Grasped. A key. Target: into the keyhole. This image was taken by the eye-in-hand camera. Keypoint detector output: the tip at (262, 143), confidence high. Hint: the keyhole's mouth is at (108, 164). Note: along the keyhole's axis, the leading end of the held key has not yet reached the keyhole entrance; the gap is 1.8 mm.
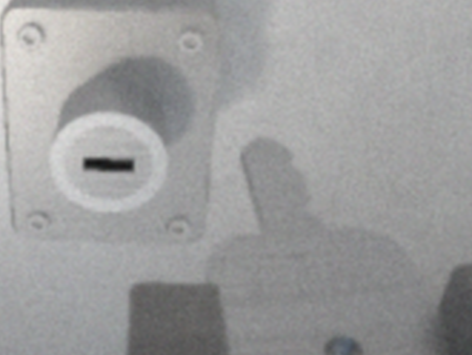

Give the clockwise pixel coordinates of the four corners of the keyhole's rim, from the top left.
(82, 156), (134, 158), (133, 172), (82, 170)
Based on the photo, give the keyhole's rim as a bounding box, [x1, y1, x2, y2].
[82, 156, 134, 172]
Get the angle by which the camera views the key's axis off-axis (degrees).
34
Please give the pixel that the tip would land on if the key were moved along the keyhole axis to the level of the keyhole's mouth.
(260, 137)
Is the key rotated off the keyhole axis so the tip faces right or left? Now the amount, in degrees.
1 degree left
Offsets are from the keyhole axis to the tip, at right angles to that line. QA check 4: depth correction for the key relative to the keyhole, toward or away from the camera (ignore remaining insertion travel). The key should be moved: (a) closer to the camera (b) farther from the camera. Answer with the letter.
b
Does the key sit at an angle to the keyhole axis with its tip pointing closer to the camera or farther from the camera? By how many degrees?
3 degrees closer
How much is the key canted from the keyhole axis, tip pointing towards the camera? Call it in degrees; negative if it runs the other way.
3
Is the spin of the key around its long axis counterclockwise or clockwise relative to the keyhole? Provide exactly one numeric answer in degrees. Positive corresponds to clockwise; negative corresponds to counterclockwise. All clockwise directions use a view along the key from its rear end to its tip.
0
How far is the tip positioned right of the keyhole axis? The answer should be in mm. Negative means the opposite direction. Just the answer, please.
24.3
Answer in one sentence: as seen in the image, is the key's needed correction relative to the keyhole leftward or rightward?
Its needed correction is leftward.
